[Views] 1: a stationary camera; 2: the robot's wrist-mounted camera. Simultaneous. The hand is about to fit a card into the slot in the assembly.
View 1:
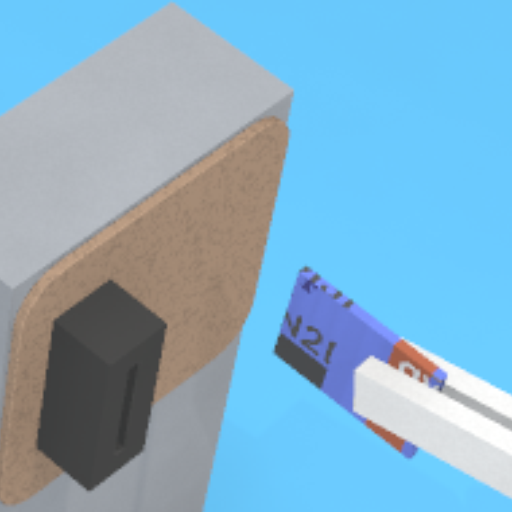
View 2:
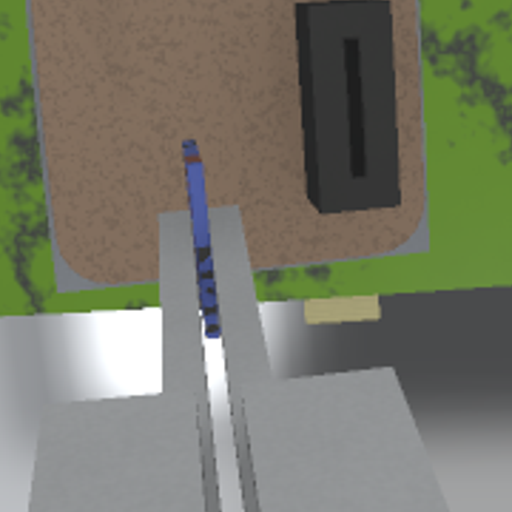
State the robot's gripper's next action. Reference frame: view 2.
Tilt the card's tail end 3 deg right and 4 deg down in the image, pivoting on its leading end. Move the card 29 mm right and 15 mm up in the image. Then slide it straight in.
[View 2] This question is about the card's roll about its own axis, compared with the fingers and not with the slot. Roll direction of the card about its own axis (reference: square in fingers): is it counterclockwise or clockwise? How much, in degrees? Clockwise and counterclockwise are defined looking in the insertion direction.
0 deg
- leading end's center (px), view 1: (288, 309)
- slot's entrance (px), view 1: (127, 409)
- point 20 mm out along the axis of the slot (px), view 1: (209, 476)
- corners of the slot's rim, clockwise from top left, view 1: (130, 370), (139, 363), (124, 447), (115, 454)
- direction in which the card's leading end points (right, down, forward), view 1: [-0.71, -0.60, 0.36]
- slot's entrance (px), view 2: (355, 108)
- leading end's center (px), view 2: (195, 213)
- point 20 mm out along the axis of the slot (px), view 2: (384, 125)
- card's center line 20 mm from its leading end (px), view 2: (200, 236)
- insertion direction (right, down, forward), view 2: [-0.20, -0.21, 0.96]
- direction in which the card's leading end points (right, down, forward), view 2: [-0.15, -0.15, 0.98]
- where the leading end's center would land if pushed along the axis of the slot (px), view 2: (191, 200)
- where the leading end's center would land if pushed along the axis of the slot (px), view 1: (248, 278)
